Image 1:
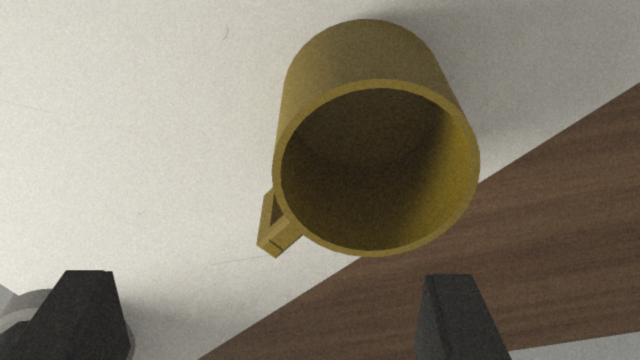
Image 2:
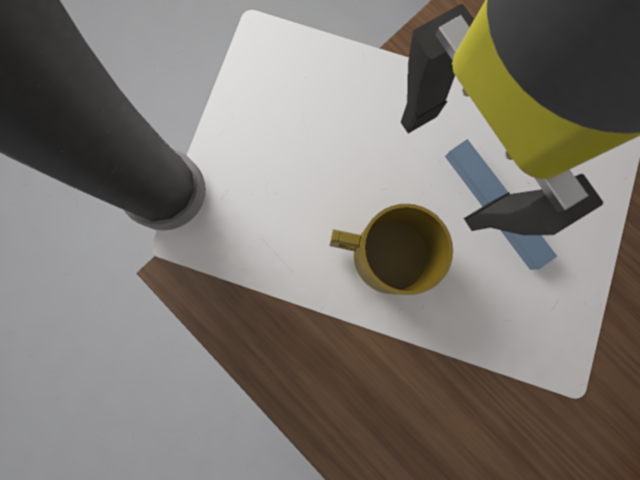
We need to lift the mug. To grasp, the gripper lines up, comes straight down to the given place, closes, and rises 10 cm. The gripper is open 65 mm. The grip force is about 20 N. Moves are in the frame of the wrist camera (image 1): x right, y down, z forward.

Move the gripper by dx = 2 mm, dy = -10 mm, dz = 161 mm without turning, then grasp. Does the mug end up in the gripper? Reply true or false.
false

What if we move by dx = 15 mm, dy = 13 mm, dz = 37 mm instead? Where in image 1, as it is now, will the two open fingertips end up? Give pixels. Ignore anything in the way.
(222, 324) and (448, 326)

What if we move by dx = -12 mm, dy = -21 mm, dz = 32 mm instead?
(122, 206) and (356, 209)

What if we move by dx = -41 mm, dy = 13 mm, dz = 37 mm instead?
(28, 324) and (254, 326)

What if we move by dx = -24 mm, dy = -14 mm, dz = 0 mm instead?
(14, 248) and (311, 251)

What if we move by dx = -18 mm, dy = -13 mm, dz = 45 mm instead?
(115, 232) and (331, 235)
